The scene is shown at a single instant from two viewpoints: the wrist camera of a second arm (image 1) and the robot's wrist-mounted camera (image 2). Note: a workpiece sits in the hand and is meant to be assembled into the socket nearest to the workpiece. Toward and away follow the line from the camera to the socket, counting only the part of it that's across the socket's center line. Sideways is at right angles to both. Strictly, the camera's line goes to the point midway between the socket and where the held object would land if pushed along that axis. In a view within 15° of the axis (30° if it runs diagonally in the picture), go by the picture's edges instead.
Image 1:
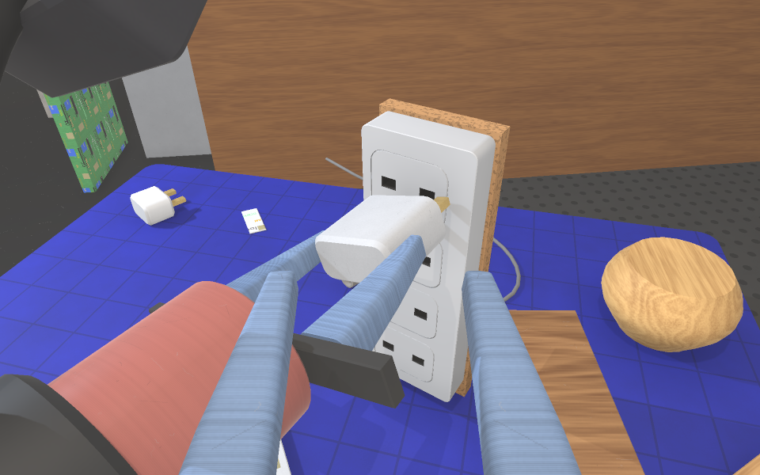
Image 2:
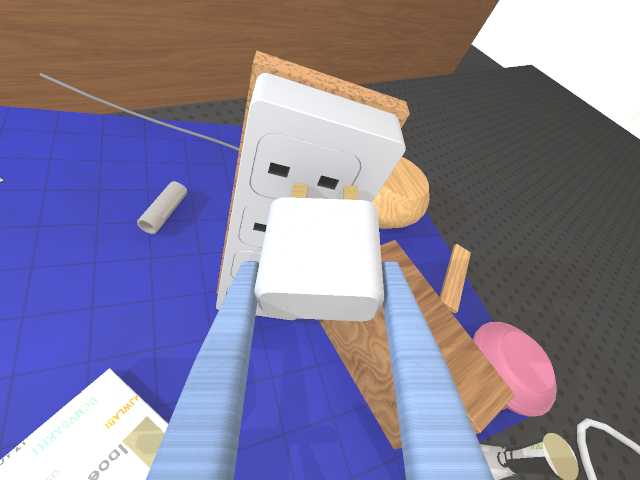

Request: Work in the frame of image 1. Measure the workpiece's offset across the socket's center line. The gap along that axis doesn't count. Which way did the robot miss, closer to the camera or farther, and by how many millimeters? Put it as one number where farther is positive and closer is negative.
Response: -4.9 mm

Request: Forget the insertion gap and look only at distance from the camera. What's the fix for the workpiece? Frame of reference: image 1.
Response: Move it away from the camera.

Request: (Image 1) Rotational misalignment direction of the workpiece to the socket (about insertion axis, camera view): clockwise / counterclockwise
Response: counterclockwise
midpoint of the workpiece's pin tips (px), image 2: (325, 187)
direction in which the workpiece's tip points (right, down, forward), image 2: [0.05, -0.80, 0.60]
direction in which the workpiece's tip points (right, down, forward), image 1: [0.58, -0.51, 0.64]
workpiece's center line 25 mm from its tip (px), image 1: (396, 224)
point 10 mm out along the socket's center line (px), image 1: (396, 198)
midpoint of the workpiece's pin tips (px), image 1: (425, 199)

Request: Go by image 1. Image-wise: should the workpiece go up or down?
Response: Up
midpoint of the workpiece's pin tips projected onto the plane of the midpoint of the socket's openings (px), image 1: (425, 198)
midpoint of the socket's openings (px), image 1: (407, 189)
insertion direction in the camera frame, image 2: [0.00, -0.79, 0.61]
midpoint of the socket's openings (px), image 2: (303, 176)
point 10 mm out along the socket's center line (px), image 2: (303, 192)
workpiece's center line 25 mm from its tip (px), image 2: (322, 231)

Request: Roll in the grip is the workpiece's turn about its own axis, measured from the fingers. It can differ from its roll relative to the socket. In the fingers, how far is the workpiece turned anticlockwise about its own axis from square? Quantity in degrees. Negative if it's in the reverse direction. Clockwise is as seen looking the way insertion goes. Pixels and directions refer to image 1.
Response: 0.0
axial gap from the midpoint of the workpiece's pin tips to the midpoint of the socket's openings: 0.8 mm
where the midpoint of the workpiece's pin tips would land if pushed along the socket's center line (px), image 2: (325, 185)

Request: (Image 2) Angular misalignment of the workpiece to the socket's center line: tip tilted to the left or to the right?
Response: right

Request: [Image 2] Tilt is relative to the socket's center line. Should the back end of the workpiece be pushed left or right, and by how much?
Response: Right, 2.6°

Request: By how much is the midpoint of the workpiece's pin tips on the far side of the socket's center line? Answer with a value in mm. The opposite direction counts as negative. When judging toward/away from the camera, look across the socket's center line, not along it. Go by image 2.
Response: +5.1
